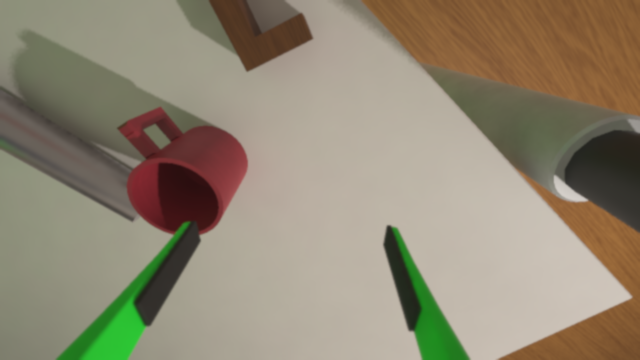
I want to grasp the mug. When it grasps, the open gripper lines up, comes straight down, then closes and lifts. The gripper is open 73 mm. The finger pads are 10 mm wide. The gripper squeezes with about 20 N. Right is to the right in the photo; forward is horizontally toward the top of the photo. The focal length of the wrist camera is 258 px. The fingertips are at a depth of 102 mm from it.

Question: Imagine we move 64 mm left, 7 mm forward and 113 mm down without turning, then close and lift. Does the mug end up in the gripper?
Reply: No.

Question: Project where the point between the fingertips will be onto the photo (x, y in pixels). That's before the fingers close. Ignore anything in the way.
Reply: (223, 127)

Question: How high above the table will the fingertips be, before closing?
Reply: 49 mm

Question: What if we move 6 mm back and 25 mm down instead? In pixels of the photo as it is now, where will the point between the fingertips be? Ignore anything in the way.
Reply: (297, 207)

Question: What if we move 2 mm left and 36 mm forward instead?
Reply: (279, 147)

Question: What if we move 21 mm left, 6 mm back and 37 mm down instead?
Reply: (260, 195)

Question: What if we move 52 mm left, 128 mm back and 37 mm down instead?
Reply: (237, 330)
